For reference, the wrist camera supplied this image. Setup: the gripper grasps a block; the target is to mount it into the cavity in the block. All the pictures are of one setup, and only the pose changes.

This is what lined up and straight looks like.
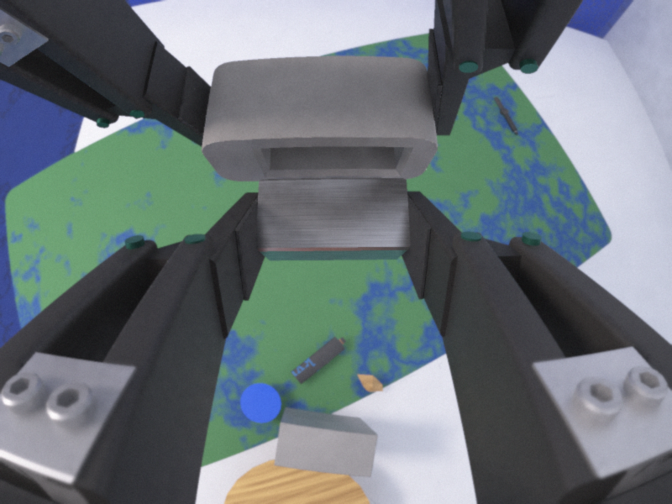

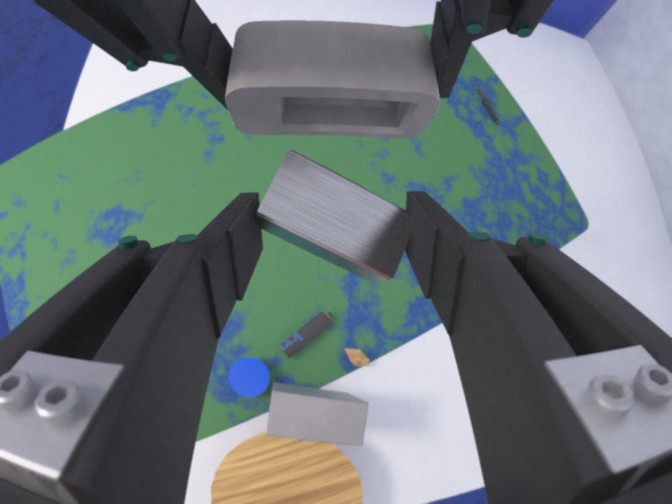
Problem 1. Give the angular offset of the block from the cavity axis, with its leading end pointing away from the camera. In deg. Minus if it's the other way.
4
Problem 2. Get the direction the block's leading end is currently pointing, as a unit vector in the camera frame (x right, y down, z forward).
[0.40, -0.90, 0.19]

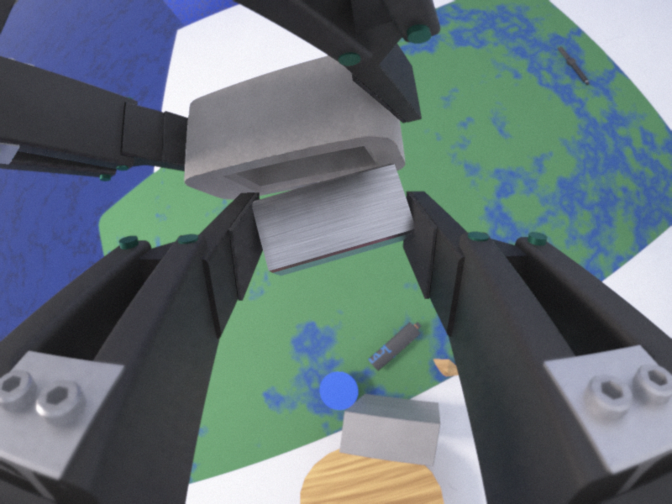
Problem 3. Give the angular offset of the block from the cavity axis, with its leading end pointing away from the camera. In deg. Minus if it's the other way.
-1
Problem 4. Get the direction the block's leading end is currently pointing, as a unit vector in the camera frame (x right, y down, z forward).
[-0.28, -0.96, 0.10]

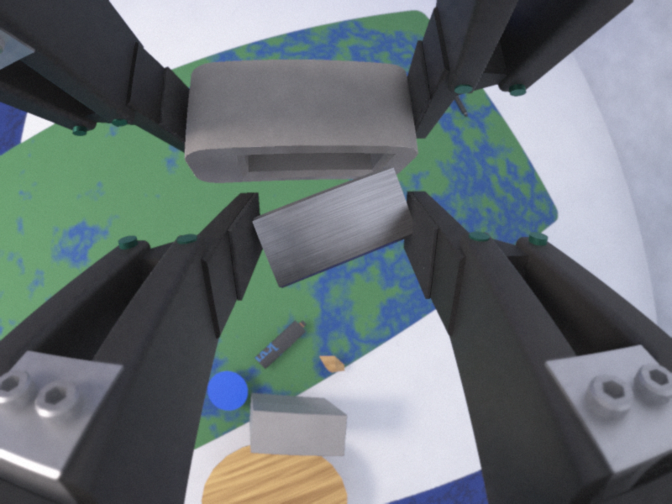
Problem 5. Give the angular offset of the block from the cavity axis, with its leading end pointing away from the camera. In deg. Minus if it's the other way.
-12
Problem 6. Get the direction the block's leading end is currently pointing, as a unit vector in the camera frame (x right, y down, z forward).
[-0.36, -0.93, -0.13]

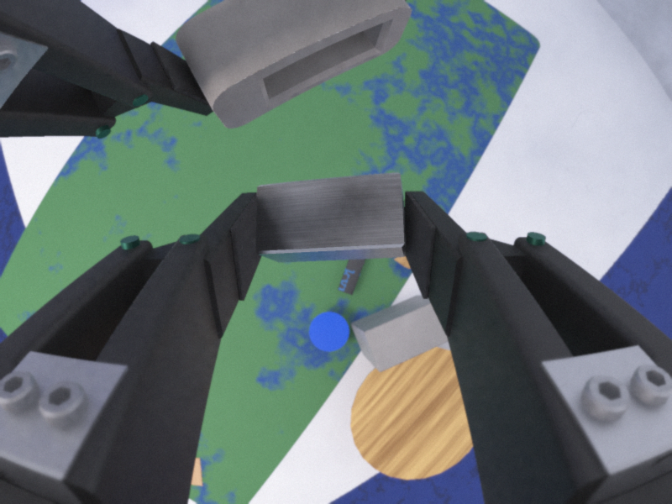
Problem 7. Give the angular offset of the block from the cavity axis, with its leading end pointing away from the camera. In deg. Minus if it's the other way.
19
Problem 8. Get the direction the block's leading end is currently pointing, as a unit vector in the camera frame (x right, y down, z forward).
[-0.01, -0.98, 0.17]

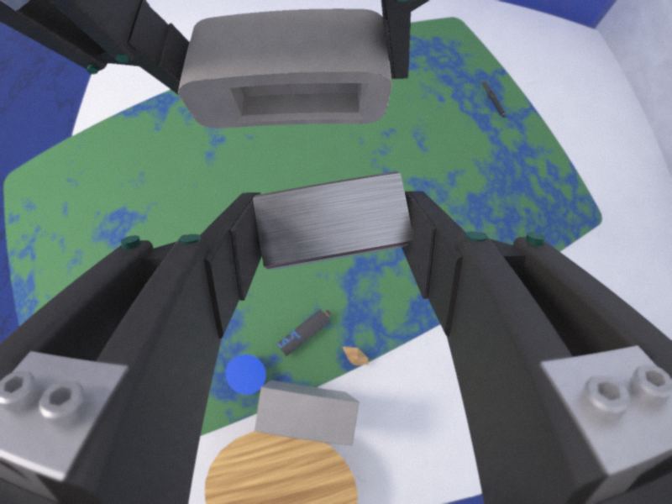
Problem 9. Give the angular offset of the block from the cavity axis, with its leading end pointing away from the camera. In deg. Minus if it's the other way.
-6
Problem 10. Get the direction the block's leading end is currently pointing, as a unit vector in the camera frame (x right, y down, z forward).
[-0.17, -0.98, 0.05]

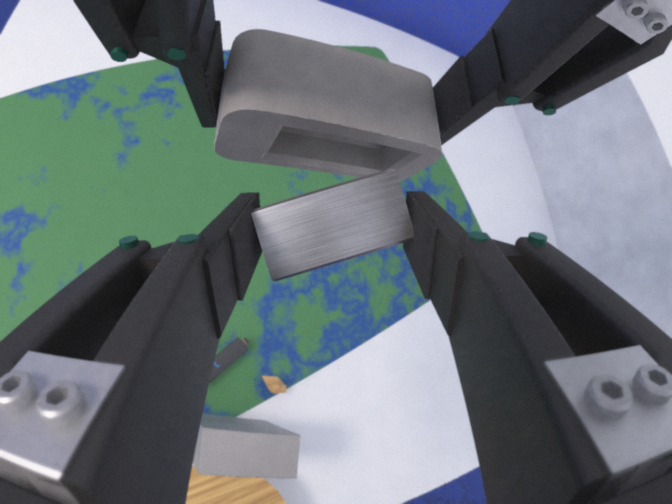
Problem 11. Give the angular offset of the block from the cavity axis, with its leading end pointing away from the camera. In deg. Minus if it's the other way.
-15
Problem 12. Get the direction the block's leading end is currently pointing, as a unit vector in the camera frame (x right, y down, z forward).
[-0.29, -0.96, -0.07]

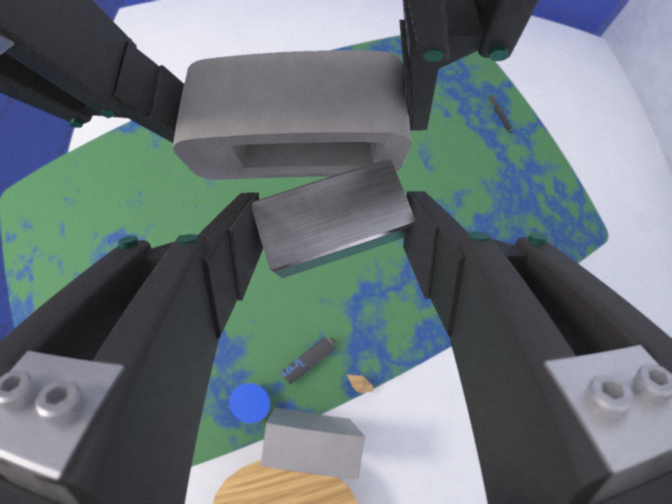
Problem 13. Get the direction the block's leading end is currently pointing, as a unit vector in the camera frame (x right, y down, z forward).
[-0.32, -0.93, 0.16]
